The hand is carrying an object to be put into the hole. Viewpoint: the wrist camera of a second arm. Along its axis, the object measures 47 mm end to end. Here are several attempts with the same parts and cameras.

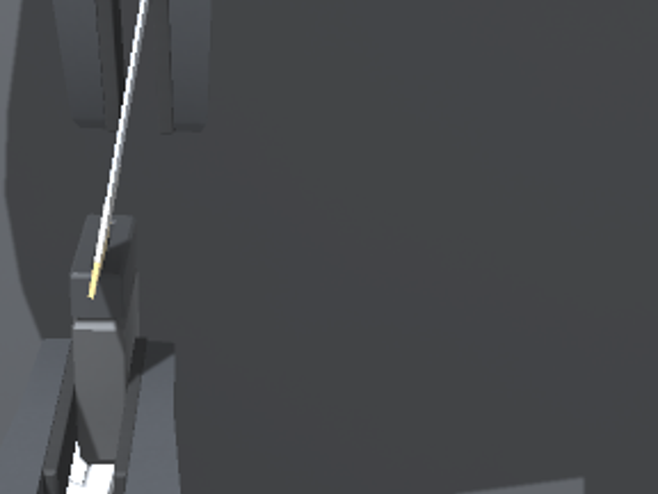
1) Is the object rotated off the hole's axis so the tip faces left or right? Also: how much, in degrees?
11 deg left

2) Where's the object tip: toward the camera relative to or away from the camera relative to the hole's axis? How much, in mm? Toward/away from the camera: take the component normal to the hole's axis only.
9 mm toward

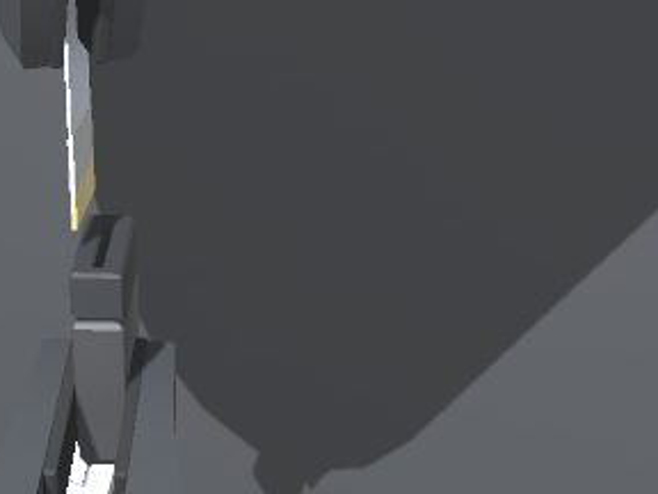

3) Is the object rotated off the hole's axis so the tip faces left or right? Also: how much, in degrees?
0 deg

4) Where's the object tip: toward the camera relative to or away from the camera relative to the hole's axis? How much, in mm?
4 mm away

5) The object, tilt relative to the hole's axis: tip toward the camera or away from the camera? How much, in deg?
0 deg

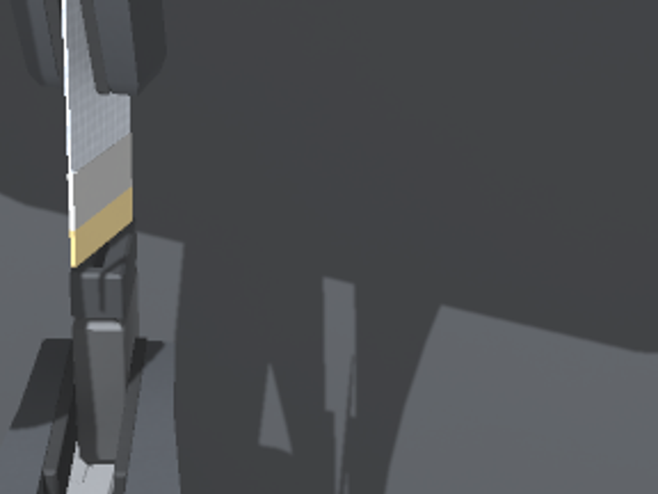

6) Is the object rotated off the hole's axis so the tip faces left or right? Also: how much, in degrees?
1 deg left

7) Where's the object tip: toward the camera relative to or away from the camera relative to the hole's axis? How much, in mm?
9 mm toward

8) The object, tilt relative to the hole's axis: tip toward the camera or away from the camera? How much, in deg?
3 deg away

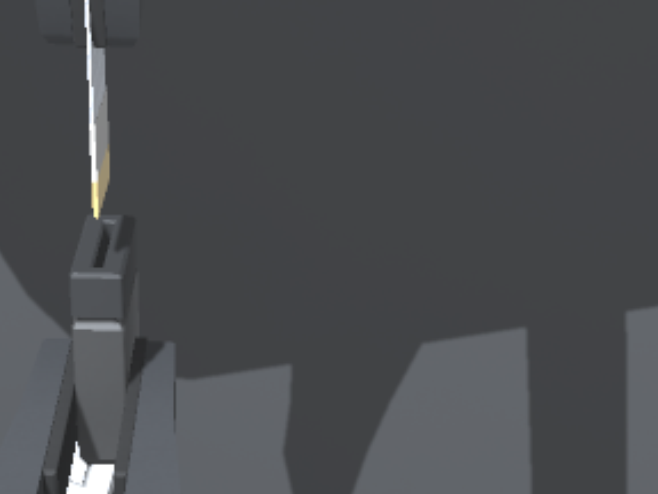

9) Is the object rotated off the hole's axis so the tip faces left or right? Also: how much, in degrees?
0 deg

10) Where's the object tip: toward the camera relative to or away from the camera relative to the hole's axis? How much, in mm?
0 mm

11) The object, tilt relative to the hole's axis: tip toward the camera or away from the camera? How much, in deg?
0 deg

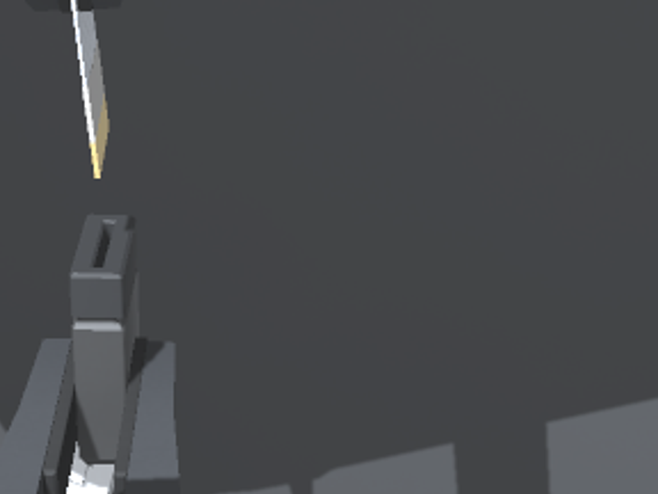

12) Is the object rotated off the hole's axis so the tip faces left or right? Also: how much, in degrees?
5 deg right

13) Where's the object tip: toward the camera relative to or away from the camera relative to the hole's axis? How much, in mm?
4 mm away

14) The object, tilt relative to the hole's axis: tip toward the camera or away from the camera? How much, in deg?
6 deg away

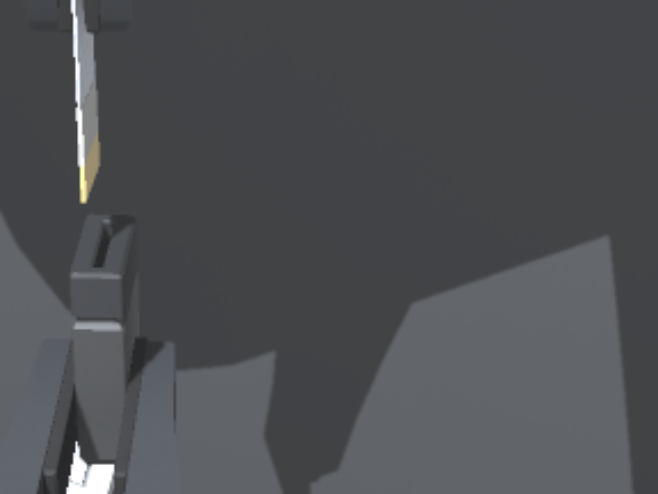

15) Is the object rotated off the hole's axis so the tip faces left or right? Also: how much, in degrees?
0 deg

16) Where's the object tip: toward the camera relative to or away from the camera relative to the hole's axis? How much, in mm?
3 mm away

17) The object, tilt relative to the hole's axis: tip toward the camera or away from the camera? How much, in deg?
1 deg toward

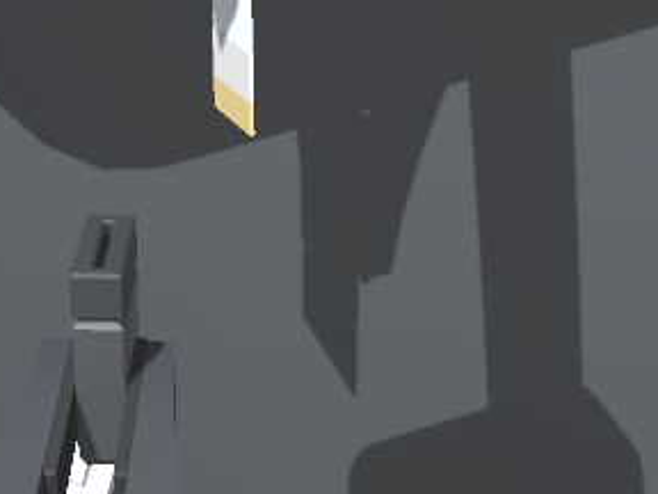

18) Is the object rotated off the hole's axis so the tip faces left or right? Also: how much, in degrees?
1 deg right

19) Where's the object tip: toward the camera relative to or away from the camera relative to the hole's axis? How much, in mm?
28 mm away

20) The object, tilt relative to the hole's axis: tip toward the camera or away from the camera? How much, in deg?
0 deg

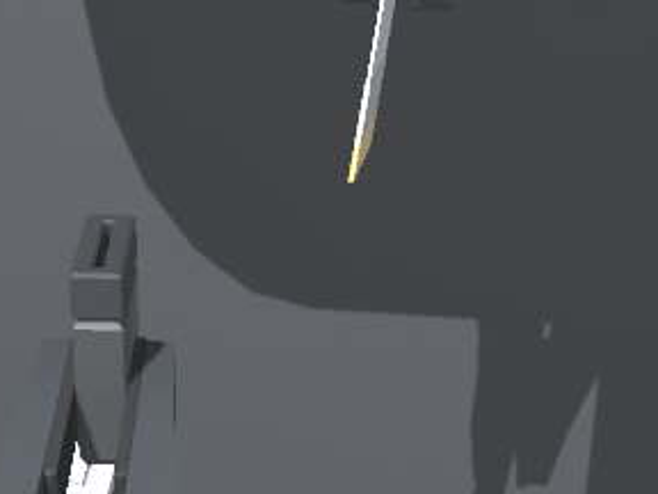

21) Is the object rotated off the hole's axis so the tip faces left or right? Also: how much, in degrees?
7 deg left

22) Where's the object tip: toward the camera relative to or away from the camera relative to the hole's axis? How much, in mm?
6 mm toward
